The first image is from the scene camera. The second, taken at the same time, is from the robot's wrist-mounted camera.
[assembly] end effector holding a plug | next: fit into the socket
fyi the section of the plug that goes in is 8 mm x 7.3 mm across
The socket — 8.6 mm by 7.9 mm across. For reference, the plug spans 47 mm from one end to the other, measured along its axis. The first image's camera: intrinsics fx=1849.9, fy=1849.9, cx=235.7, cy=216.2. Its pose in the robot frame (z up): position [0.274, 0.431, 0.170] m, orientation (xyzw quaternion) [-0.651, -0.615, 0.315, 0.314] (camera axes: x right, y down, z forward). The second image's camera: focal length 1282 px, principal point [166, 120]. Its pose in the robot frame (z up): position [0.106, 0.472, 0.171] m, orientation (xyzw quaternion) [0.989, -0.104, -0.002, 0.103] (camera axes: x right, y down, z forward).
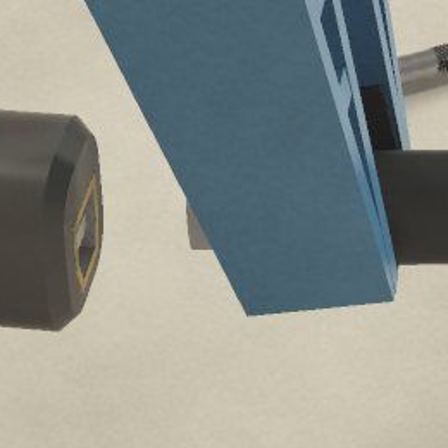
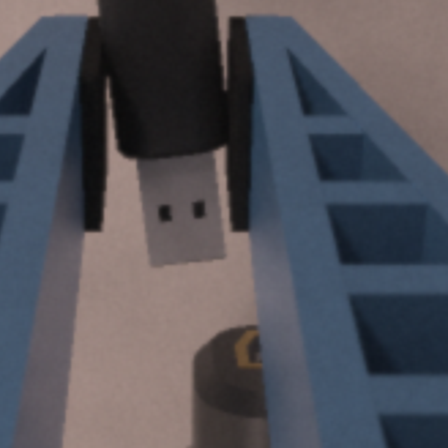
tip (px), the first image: [189, 210]
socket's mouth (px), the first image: [86, 236]
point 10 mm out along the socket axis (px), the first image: [174, 243]
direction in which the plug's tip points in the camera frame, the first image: [-1.00, 0.01, 0.07]
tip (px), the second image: [187, 252]
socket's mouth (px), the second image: [287, 348]
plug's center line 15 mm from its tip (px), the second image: [171, 115]
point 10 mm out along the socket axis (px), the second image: [288, 258]
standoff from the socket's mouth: 10 mm
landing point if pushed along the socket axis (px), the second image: [187, 338]
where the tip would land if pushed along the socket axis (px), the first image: [108, 204]
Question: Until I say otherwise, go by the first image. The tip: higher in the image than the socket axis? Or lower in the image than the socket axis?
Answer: higher
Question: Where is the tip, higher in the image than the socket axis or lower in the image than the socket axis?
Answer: higher
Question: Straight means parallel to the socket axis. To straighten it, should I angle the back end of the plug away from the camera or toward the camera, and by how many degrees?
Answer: Toward the camera, 4 degrees
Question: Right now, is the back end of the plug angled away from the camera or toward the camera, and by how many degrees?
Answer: Away from the camera, 4 degrees
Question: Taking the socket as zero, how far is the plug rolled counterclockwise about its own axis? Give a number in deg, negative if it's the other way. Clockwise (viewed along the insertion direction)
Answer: -1
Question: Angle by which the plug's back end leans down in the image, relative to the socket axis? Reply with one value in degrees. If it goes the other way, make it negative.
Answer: -5
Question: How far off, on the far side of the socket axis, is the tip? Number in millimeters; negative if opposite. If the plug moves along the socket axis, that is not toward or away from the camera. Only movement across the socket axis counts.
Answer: 10
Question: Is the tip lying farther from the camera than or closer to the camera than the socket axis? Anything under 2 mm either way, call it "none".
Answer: farther
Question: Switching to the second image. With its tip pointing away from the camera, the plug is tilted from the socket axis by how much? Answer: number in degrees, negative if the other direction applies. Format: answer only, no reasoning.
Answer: 2
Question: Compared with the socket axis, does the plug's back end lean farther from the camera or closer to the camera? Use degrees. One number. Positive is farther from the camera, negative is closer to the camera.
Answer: -2
